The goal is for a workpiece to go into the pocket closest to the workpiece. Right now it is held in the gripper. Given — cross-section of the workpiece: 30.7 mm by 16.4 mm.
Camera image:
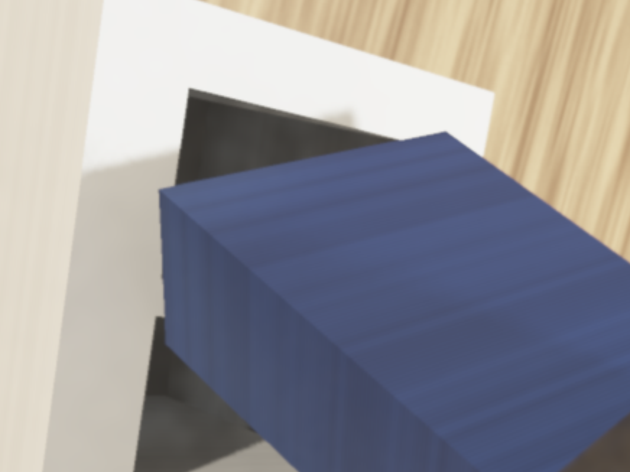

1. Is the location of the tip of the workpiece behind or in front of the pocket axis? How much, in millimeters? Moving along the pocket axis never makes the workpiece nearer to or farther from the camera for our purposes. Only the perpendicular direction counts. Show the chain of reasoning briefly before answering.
Tip at (306, 228), pocket at (314, 208)
Gap along the axis ≈ 6.0 mm
Pushed straight in, it lands at (268, 218)
Its miss has a component of 43.3 px toward the viewer
Scale that way ≈ 8.21 px/mm
Offset = 43.3 / 8.21 = 5.3 mm
Final answer: 5.3 mm in front
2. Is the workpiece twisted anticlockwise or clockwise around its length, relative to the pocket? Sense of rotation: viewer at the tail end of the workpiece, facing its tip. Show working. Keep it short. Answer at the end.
Across its tip, its midline runs from (166, 263) to (427, 199)
Matched to the pocket, that would run from (174, 208) to (415, 245)
So it's rolled about 22° anticlockwise
Final answer: anticlockwise
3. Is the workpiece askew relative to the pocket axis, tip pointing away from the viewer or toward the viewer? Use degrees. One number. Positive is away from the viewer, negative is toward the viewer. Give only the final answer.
-2
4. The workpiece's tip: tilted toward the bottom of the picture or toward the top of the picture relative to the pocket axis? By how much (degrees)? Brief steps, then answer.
Tip at (306, 228)
30 mm back along its center line: (501, 390)
If it were straight, that would be at (530, 290)
The difference has a component of 104.9 px toward the bottom of the picture
At about 11.4 px/mm, that's 104.9 / 11.4 = 9.2 mm
Its tail end leans asin(9.2 / 30) = 18° that way, so its tip points toward the top of the picture
Final answer: 18 degrees up
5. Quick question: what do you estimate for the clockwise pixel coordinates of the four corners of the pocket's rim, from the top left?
(188, 86), (443, 149), (415, 306), (160, 279)
